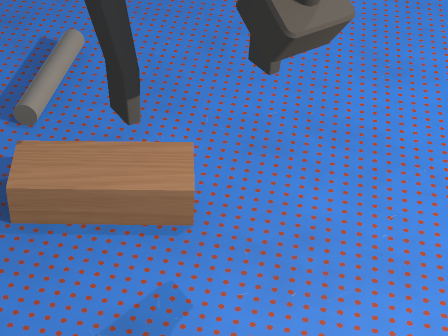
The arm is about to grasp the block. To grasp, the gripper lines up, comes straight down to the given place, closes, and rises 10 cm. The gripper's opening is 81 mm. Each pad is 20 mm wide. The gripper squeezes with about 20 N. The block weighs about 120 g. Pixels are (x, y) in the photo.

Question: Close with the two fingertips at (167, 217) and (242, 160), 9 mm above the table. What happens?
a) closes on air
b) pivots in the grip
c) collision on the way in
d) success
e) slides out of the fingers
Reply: c
